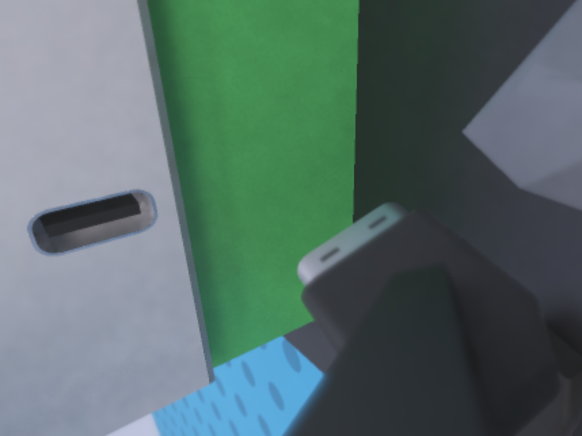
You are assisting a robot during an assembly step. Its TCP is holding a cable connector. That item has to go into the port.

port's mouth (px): (97, 221)
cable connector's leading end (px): (355, 247)
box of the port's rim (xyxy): [31, 192, 154, 253]
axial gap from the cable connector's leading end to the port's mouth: 41.4 mm
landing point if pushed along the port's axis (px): (218, 130)
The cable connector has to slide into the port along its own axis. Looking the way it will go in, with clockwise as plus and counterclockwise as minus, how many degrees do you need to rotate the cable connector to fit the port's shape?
+23.4°
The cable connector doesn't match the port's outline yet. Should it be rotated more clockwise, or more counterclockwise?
It should be rotated more clockwise.
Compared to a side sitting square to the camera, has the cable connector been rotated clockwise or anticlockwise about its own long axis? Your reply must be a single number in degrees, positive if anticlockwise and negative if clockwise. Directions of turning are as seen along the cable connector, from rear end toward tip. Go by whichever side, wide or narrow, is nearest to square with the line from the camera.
-9.8
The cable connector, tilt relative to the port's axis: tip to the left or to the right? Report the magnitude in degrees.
right, 6.2 degrees
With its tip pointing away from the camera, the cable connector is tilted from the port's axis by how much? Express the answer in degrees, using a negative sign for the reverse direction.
9.1
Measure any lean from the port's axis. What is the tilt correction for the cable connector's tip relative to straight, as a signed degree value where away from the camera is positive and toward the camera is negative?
-9.1°
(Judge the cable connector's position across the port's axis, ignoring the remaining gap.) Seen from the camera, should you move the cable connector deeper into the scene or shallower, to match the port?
Deeper
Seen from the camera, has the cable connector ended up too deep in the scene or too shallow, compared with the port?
Too shallow
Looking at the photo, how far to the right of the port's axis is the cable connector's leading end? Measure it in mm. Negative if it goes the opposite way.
23.9
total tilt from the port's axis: 11.0 degrees
